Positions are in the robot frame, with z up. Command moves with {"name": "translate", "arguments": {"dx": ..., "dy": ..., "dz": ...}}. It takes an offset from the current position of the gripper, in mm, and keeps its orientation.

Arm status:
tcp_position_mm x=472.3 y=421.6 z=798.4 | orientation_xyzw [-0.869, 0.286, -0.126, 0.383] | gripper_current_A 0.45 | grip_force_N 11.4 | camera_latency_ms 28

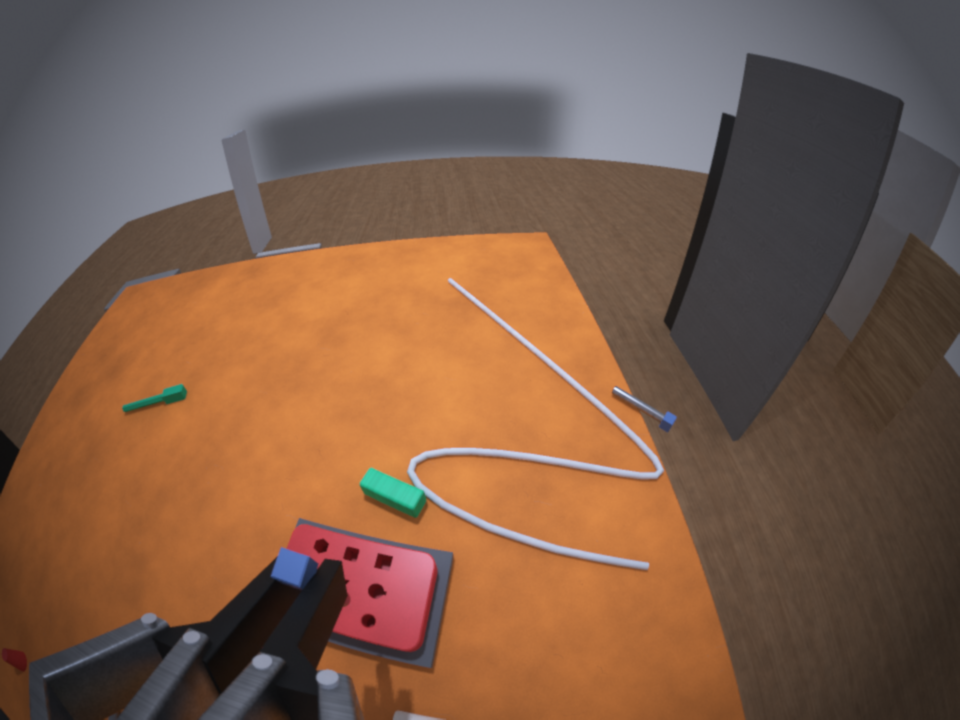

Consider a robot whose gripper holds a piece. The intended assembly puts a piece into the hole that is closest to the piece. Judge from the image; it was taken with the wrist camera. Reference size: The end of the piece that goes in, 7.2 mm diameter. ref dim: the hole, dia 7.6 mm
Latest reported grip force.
11.4 N

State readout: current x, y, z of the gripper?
x=472.3 y=421.6 z=798.4
